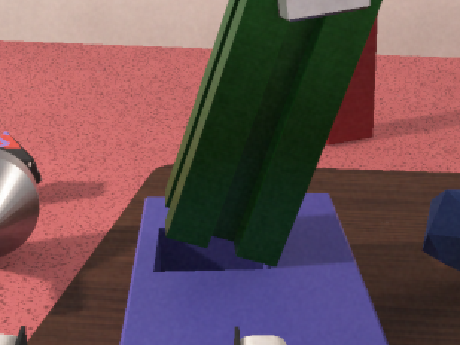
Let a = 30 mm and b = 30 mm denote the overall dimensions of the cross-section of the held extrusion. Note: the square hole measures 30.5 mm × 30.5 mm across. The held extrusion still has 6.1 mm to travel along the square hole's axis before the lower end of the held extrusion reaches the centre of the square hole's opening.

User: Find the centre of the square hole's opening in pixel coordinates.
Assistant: (211, 247)

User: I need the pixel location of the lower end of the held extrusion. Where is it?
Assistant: (218, 227)

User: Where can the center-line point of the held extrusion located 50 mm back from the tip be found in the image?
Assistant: (280, 56)

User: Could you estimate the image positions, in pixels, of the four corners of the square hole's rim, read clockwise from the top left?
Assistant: (158, 227), (263, 225), (271, 269), (153, 272)

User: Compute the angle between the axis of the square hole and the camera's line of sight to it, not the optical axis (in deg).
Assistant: 66.8°

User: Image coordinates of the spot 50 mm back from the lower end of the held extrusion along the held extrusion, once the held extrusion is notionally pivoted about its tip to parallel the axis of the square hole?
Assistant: (214, 44)

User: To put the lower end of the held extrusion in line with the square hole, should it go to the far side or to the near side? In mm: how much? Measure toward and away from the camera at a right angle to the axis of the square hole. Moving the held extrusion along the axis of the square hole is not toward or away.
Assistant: far side, 0.6 mm

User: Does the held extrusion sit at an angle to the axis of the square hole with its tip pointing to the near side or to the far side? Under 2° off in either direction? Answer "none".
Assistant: far side

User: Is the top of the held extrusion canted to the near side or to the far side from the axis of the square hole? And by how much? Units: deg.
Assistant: near side, 2.8°

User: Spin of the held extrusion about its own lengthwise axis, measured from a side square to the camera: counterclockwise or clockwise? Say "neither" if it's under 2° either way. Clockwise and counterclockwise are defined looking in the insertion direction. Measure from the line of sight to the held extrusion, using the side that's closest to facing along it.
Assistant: counterclockwise

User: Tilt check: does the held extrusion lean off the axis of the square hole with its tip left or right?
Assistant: left

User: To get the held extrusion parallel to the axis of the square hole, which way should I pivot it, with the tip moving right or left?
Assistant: right

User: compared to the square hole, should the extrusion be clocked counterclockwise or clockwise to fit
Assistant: clockwise

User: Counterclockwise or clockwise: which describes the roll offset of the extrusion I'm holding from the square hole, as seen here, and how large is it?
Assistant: Counterclockwise, 3.2°.
